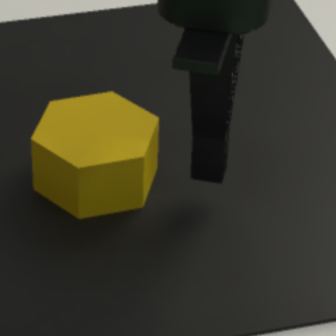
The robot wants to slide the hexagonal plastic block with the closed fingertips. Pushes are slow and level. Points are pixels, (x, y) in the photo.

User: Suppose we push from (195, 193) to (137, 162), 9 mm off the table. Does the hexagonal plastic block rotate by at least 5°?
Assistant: Yes
